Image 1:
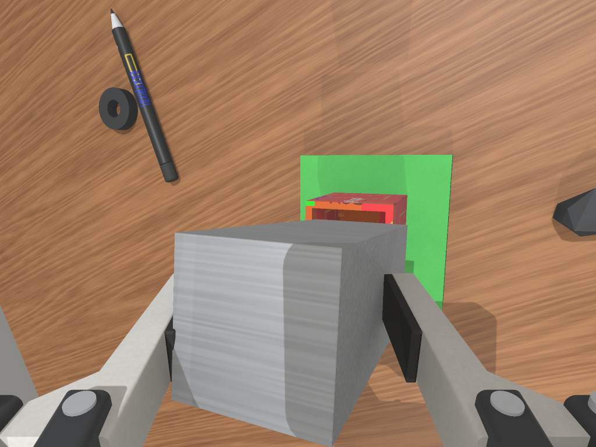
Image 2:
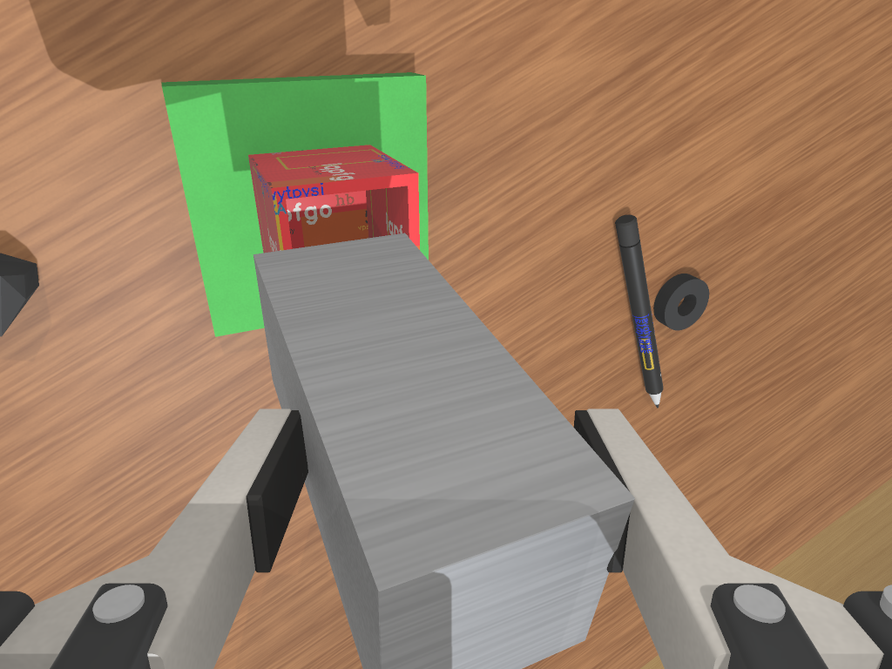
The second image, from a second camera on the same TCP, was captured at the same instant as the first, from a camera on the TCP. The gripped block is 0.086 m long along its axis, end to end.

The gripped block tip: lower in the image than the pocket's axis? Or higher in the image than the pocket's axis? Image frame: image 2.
Lower
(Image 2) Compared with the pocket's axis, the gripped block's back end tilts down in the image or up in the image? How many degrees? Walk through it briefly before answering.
Tip at (336, 308)
50 mm back along its center line: (409, 444)
If it were straight, that would be at (407, 420)
The difference has a component of 25.8 px down in the image
At about 4.42 px/mm, that's 25.8 / 4.42 = 5.8 mm
Its back end leans asin(5.8 / 50) = 7° that way, so its tip points up in the image
Final answer: Down, 7°
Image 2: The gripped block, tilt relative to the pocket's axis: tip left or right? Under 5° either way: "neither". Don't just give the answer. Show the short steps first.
Tip at (336, 308)
50 mm back along its center line: (409, 444)
If it were straight, that would be at (407, 420)
The difference has a component of 1.4 px right
At about 5.34 px/mm, that's 1.4 / 5.34 = 0.3 mm
Its back end leans asin(0.3 / 50) = 0° that way
Final answer: neither
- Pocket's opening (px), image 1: (346, 246)
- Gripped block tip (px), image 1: (358, 267)
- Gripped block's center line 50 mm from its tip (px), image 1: (313, 293)
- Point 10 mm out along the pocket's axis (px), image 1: (340, 251)
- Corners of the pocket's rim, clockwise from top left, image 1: (311, 208), (385, 211), (382, 286), (311, 278)
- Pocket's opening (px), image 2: (353, 251)
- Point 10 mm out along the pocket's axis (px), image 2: (363, 262)
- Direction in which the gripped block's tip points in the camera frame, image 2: [-0.40, -0.54, 0.74]
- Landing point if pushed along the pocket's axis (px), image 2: (306, 260)
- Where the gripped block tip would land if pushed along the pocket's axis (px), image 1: (376, 247)
